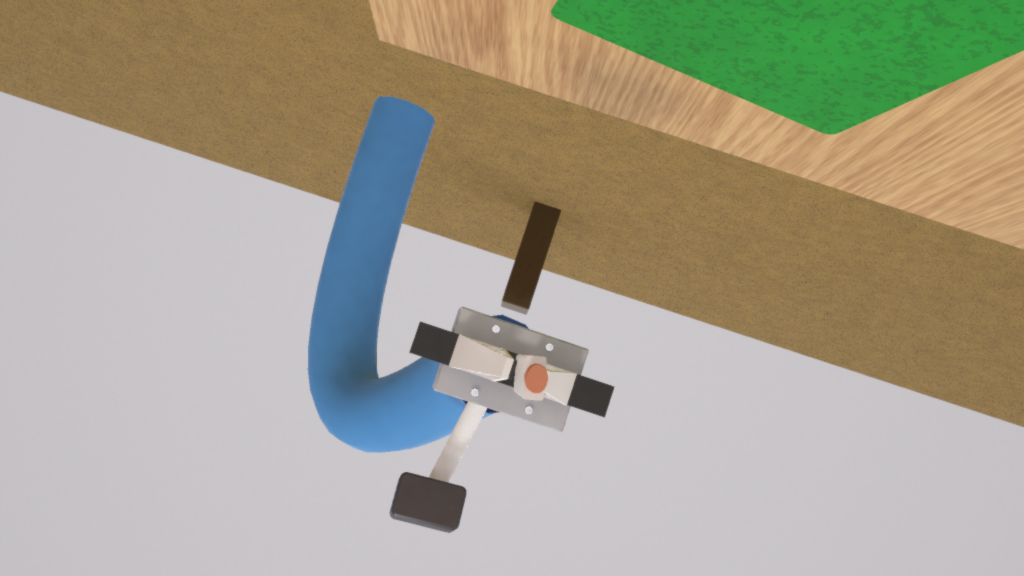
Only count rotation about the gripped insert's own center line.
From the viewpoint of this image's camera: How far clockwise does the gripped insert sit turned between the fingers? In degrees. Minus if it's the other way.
-14

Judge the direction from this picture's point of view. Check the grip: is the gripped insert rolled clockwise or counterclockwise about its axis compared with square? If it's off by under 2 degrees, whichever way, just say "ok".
counterclockwise
